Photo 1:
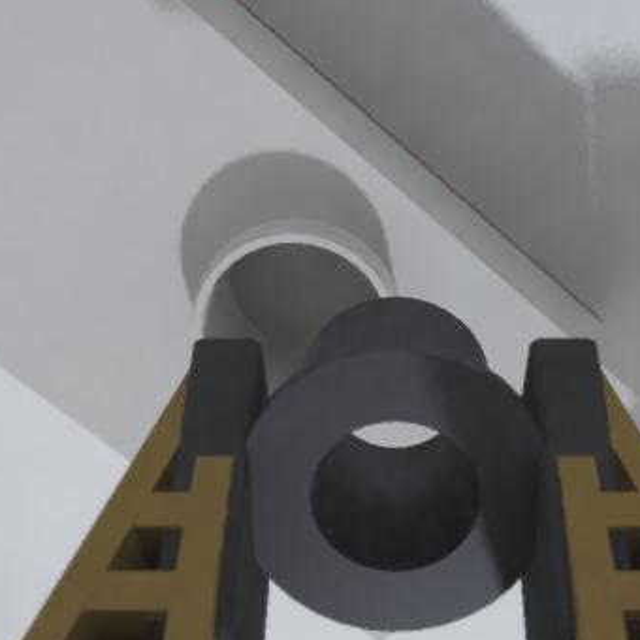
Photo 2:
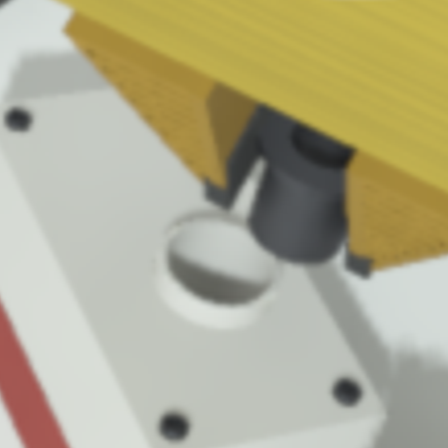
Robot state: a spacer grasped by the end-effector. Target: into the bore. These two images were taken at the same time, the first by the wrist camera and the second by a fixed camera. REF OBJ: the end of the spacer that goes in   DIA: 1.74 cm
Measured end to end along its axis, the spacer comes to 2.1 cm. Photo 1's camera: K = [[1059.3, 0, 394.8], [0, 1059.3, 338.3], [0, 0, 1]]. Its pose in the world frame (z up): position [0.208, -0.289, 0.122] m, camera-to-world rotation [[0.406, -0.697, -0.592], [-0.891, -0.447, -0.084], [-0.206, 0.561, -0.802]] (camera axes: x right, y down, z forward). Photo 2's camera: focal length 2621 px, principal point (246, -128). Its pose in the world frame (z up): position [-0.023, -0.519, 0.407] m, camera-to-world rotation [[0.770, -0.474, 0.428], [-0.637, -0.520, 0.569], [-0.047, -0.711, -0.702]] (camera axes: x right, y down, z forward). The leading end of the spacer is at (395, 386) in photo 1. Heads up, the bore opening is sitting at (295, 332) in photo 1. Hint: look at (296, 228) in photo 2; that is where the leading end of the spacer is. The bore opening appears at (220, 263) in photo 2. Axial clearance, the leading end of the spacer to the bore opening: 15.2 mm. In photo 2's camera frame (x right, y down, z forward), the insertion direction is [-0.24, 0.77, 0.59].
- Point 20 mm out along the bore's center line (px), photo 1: (274, 413)
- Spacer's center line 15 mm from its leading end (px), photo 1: (395, 463)
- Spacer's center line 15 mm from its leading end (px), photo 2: (318, 166)
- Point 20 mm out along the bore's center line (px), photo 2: (247, 183)
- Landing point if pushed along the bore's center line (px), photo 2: (274, 288)
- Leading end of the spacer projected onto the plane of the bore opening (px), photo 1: (395, 327)
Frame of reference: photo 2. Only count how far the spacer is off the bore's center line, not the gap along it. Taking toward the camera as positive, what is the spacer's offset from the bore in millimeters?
1.3 mm
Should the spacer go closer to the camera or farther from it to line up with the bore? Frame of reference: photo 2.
Farther
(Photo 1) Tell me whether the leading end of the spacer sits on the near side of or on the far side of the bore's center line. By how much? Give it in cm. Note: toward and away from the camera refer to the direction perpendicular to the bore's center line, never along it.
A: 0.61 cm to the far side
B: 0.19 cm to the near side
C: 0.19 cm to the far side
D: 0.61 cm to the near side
B
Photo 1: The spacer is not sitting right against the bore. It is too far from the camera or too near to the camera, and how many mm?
Too near to the camera, by 1.9 mm.
